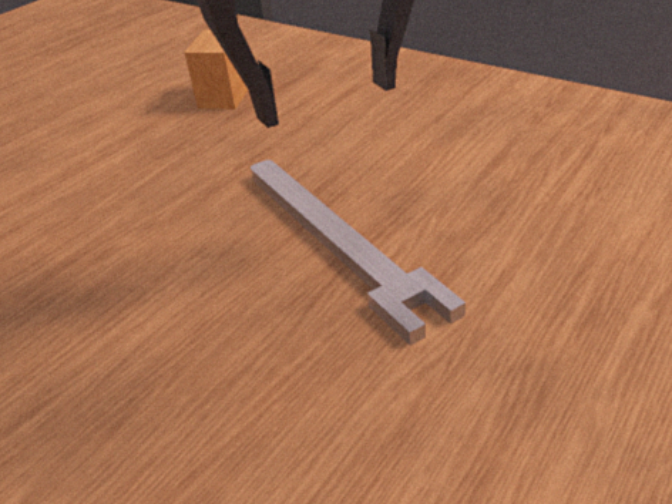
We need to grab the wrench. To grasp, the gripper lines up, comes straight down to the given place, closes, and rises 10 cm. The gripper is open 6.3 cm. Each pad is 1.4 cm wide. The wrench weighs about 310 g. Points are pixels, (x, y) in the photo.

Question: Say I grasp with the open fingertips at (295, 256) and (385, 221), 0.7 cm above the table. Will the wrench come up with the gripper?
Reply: Yes.
